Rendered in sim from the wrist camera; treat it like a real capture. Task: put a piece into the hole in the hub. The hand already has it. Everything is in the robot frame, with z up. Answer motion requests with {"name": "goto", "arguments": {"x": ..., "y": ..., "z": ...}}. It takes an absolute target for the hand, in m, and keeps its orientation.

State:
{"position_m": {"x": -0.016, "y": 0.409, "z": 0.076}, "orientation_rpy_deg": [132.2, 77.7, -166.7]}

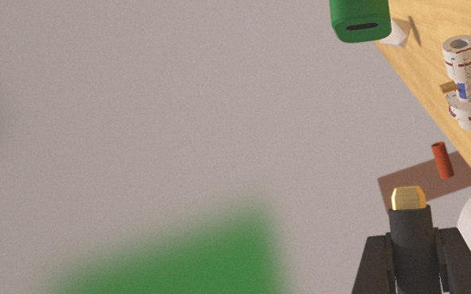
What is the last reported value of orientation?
[132.2, 77.7, -166.7]

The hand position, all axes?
{"x": -0.016, "y": 0.409, "z": 0.076}
